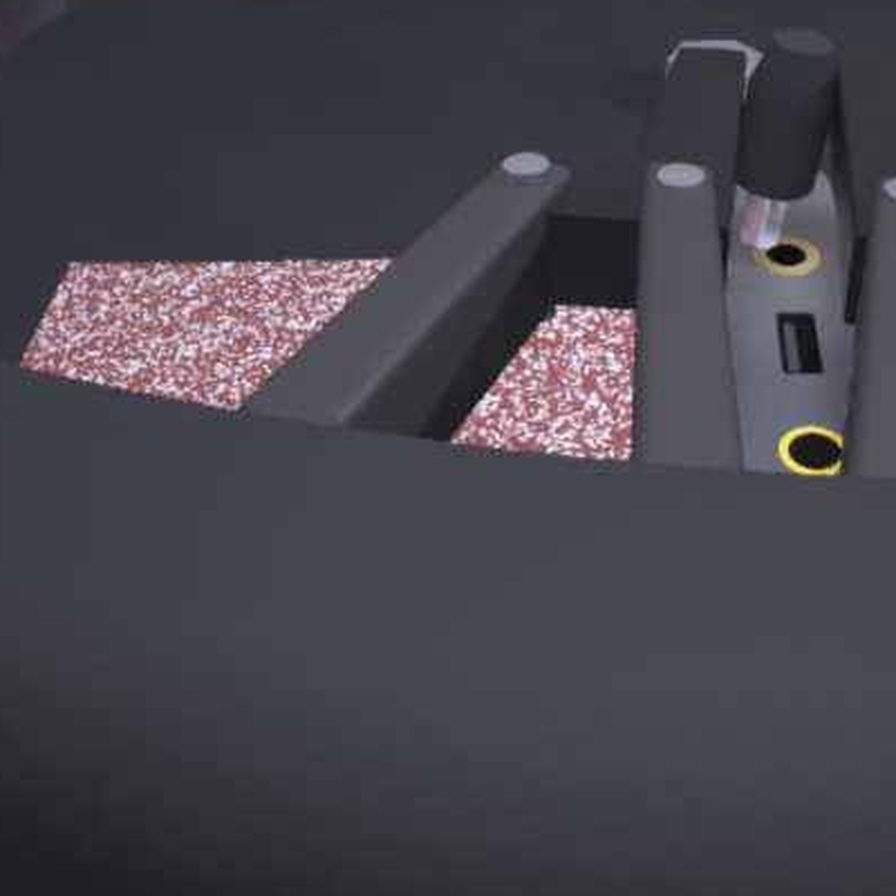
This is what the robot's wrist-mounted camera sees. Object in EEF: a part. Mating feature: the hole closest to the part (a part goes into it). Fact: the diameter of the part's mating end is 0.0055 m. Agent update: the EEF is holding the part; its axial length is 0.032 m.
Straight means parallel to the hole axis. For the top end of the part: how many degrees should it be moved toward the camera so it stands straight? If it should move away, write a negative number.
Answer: -2°
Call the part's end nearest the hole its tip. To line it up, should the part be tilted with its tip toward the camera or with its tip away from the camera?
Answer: Tilt it 2° with its tip toward the camera.
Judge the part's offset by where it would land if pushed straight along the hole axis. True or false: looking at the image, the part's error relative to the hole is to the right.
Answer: False
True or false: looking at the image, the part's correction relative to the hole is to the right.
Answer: True
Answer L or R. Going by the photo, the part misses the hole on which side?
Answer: L
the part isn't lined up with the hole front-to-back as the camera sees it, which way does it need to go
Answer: back, away from the camera
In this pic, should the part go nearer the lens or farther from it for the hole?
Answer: Farther
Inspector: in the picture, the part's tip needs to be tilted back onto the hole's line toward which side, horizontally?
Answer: Right
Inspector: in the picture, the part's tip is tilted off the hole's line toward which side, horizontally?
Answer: Left
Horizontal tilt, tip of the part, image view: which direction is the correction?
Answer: Right
